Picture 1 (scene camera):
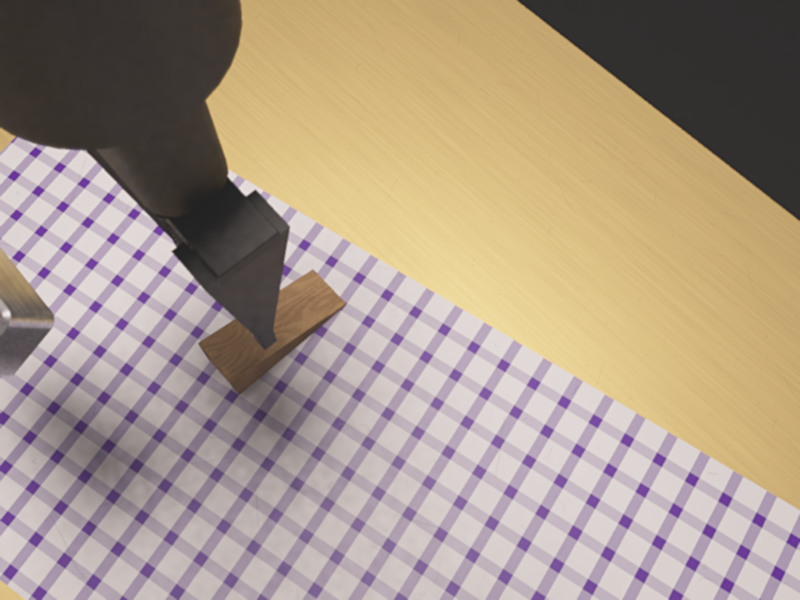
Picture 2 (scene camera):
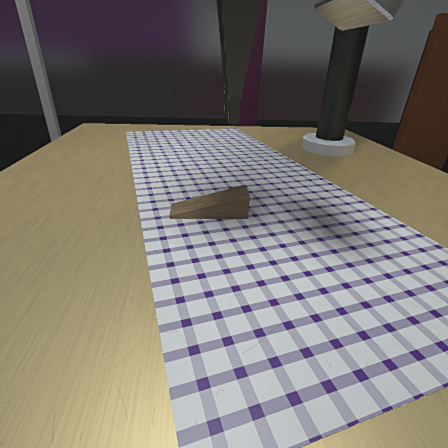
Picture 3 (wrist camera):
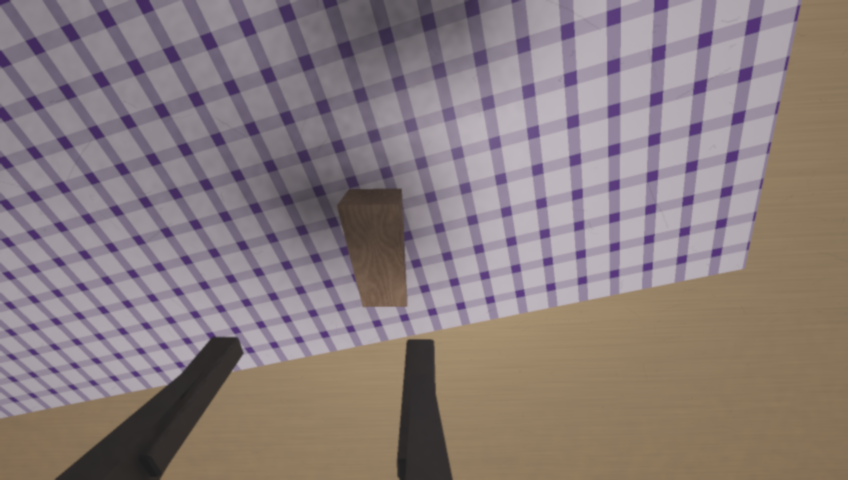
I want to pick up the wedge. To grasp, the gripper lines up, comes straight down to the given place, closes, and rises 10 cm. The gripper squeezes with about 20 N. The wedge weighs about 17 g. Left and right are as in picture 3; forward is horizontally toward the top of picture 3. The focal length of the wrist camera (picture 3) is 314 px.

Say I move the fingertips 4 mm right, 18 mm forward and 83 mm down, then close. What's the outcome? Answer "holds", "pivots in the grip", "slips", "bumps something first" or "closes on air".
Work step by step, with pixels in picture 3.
Open fingertips: [327, 194] and [422, 195]
Their height above the table: 6 mm
Way in: clear.
The fingers overlap it by 18 mm from their tips.
Width at the pads: 27 mm
Once gripped, the pads press on it head-on.
Weight: about 17 g
Center of mass: [377, 243], 27 mm horizontally from the middle of where it's gripped
The pads can hold that.
Answer: holds
